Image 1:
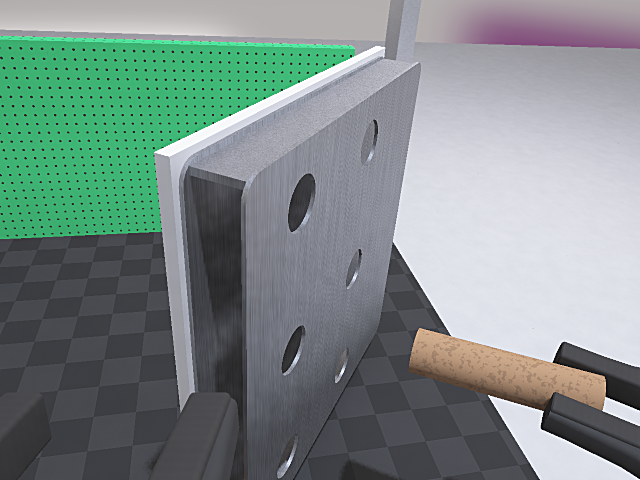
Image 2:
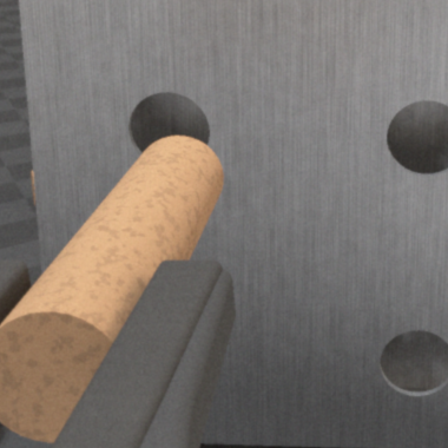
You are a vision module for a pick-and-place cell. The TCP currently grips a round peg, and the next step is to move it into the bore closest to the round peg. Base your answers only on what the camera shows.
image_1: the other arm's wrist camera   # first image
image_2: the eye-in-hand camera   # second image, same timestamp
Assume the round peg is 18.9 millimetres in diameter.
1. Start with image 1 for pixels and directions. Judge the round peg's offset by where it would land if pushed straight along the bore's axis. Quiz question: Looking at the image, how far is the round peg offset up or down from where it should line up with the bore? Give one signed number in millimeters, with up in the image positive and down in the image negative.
+17 mm
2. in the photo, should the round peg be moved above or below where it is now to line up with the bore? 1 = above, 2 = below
2
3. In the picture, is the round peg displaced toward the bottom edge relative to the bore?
No
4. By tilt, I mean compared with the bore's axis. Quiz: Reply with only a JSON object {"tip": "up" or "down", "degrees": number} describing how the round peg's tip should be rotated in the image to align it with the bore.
{"tip": "up", "degrees": 3.9}
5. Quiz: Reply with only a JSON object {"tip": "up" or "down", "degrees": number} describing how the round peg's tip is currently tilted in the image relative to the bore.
{"tip": "down", "degrees": 3.9}
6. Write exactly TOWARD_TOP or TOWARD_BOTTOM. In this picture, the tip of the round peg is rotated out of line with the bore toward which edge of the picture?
TOWARD_BOTTOM
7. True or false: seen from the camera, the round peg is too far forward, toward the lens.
False
